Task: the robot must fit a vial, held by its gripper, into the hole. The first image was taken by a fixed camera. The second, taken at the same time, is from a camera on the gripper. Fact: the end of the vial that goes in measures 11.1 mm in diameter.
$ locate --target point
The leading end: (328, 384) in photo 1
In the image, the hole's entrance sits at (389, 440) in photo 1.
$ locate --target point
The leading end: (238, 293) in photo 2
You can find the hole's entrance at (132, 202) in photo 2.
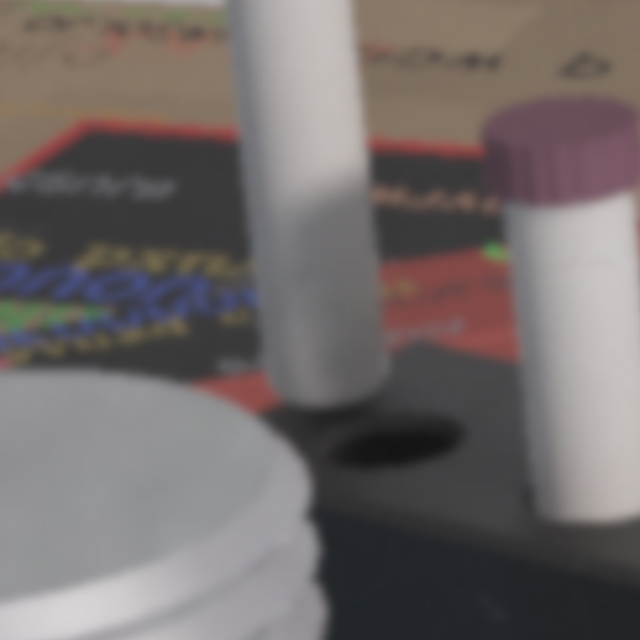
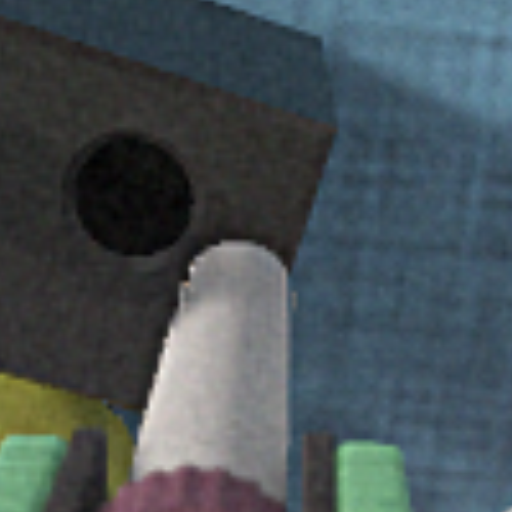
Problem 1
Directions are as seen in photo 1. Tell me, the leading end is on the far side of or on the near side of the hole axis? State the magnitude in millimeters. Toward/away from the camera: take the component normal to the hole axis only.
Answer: Far side, 12.5 mm

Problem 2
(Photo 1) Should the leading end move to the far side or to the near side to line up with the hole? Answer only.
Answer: Near side

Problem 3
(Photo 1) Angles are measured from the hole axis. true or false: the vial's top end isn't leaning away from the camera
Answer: true

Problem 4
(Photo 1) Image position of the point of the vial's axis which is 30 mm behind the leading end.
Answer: (295, 75)

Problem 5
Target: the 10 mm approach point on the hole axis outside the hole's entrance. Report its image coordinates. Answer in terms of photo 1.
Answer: (377, 337)

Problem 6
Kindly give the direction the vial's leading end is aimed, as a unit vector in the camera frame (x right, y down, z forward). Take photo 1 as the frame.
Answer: [0.05, 0.88, 0.48]

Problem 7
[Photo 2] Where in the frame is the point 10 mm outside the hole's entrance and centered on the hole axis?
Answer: (122, 232)

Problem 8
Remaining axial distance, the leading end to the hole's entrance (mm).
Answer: 1.4 mm

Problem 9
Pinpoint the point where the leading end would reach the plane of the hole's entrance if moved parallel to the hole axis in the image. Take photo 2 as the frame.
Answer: (238, 289)

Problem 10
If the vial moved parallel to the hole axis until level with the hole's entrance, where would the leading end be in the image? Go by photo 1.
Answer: (330, 397)

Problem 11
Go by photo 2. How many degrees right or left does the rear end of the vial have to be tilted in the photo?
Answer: 2° right.

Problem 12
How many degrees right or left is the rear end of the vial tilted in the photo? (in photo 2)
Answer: 2° left.
